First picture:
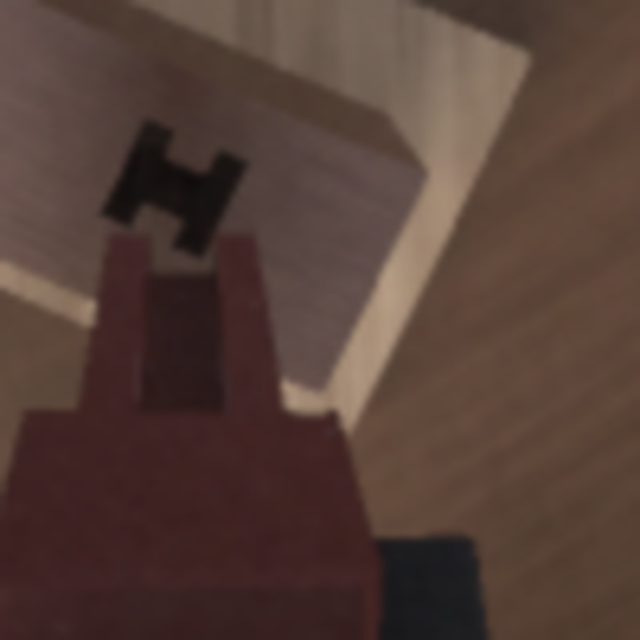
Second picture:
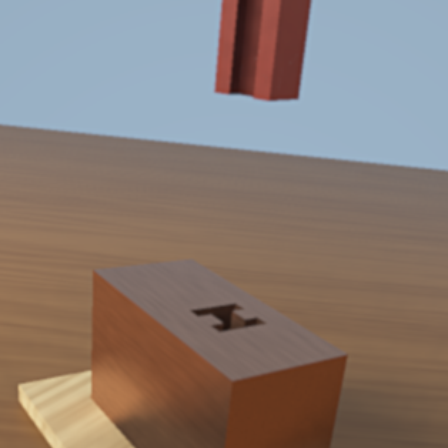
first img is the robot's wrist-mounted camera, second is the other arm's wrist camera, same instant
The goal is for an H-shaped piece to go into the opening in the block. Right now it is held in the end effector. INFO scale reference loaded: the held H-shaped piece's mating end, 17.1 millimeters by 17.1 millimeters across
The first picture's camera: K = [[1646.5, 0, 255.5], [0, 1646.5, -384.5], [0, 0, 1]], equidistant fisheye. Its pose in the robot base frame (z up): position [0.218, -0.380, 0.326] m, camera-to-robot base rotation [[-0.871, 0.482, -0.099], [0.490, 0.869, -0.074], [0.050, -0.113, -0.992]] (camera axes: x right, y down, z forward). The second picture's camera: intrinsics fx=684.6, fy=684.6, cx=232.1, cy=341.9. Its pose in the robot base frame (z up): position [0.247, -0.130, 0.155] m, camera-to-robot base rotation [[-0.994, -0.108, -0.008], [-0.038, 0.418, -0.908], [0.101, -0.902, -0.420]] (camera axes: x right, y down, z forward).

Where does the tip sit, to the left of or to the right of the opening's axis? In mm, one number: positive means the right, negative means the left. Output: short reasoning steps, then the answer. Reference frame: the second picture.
Tip at (257, 96), opening at (228, 316)
Gap along the axis ≈ 65.6 mm
Pushed straight in, it lands at (232, 316)
Its miss has a component of 4.8 px to the right
Scale that way ≈ 3.19 px/mm
Offset = 4.8 / 3.19 = 1.5 mm
Final answer: 1.5
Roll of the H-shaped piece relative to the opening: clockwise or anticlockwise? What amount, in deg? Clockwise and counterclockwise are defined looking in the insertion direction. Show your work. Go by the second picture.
Across its tip, its midline runs from (230, 92) to (284, 100)
Matched to the opening, that would run from (239, 92) to (275, 100)
So it's rolled about 24° anticlockwise
Final answer: 24° anticlockwise
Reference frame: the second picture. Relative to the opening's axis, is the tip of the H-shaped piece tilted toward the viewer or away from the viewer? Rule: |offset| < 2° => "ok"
ok
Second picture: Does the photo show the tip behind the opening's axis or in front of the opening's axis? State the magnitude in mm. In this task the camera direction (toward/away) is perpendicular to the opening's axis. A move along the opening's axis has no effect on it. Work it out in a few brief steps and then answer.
The second picture: tip at (257, 96), opening at (228, 316)
The first picture: tip at (181, 303), opening at (174, 189)
Let g be the gap along the axis, d the offset away from the second picture's camera, and s the offset to the right in the second picture
s ≈ 1.5 mm
In the second picture it looks 60.9 mm out along the axis: 0.92 g + 0.39 d = 60.9
In the first picture it looks 13.6 mm out along the axis: 0.23 g - 0.85 d - 0.48 s = 13.6
Solving: g = 65.8 mm, d = 1.0 mm
Final answer: 1.0 mm behind
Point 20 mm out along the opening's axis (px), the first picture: (174, 221)
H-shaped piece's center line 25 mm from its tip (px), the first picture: (181, 373)
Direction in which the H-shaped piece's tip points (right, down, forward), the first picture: [-0.04, 0.12, 0.99]
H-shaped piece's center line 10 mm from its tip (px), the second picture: (261, 56)
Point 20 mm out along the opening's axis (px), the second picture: (234, 255)
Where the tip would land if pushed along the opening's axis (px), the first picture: (179, 178)
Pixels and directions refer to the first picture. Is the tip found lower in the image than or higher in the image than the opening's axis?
Higher
